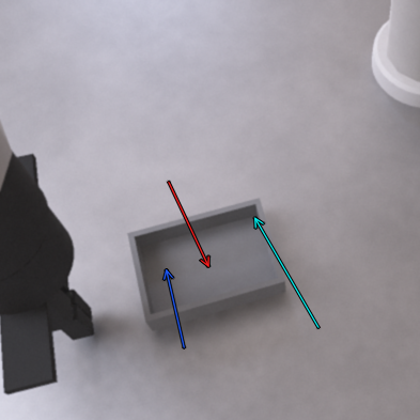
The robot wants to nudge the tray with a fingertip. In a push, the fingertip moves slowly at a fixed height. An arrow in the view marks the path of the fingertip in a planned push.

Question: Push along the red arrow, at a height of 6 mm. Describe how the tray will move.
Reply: It slides along with almost no turn.
